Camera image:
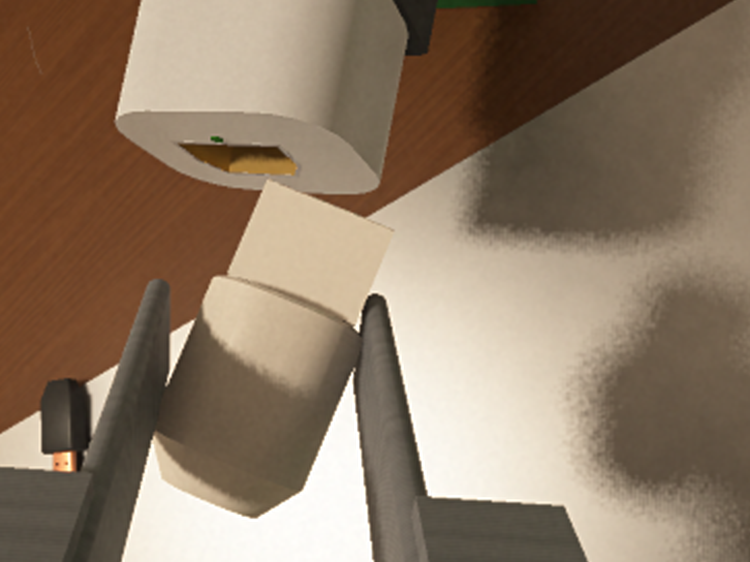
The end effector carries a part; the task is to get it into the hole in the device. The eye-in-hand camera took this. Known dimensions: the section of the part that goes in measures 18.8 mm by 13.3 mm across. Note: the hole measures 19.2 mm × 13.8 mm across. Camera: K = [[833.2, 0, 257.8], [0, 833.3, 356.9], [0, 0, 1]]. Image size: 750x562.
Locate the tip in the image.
(328, 215)
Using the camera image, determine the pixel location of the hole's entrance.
(243, 159)
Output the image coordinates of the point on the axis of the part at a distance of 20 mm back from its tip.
(274, 342)
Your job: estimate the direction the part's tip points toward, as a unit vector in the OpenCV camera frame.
[0.39, -0.92, 0.06]
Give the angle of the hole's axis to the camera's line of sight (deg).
73
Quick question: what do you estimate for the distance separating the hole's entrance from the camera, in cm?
14.8 cm
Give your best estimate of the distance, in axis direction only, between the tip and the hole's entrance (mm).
13
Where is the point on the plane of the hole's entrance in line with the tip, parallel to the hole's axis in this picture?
(344, 131)
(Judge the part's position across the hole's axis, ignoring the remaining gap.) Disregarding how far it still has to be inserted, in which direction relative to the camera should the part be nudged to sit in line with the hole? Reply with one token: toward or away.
away
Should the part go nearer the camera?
No
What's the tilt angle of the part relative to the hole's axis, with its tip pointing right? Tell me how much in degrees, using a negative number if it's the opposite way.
+12
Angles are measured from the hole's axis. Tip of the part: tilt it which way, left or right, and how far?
12° to the left
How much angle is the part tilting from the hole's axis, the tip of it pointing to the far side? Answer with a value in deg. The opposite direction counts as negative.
-1
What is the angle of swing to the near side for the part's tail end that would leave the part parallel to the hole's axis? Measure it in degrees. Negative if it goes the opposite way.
+1
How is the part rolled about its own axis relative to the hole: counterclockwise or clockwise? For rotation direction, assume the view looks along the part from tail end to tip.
clockwise
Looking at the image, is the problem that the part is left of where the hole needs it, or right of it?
It's right of it.
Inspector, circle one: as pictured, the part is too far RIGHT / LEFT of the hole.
Right
